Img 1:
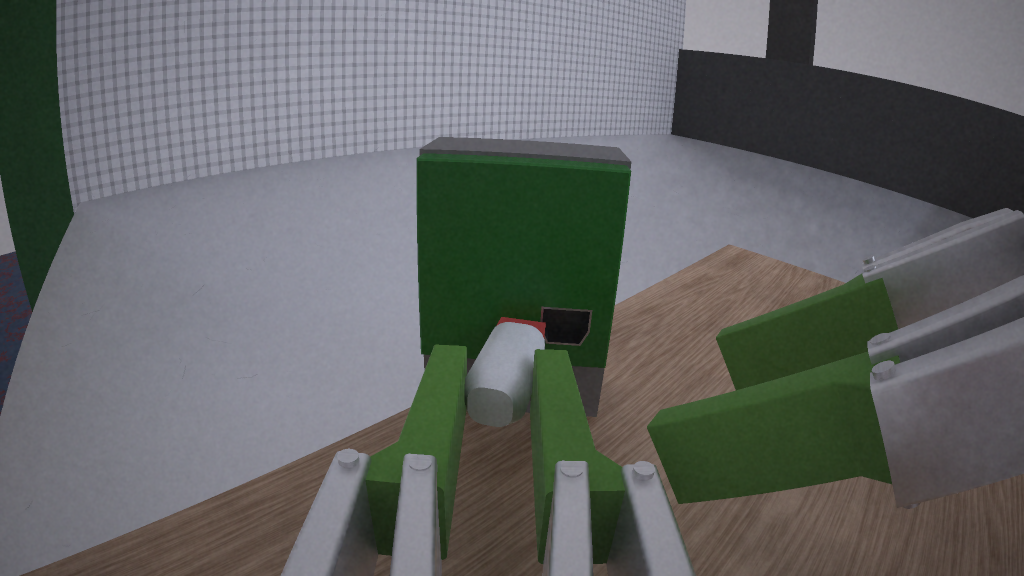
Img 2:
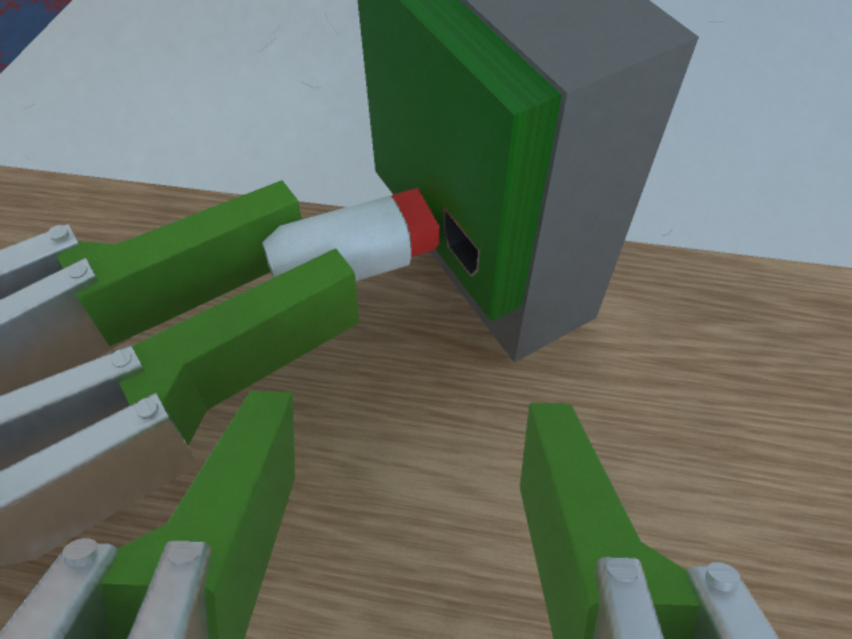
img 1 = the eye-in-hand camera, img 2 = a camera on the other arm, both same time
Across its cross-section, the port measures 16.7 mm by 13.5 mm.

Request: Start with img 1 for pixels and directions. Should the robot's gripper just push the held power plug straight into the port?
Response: No. Tilt the held power plug's back end 8.3° right and 2.7° farther from the camera, pivoting on its leading end. Move the held power plug 15 mm right and 3 mm closer to the camera. Then guide it straight in.
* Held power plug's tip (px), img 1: (522, 335)
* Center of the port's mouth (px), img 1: (565, 326)
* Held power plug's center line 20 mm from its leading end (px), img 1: (510, 361)
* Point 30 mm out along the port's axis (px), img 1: (567, 371)
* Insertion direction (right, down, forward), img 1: [0.07, -0.40, 0.91]
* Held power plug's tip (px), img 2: (428, 221)
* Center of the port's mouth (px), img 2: (460, 245)
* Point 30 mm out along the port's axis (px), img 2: (366, 290)
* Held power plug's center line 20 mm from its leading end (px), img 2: (364, 240)
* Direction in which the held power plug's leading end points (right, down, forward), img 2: [0.93, -0.30, 0.23]
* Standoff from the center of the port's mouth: 2 mm
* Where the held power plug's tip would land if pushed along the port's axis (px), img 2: (432, 219)
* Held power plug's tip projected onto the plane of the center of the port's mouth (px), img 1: (522, 333)
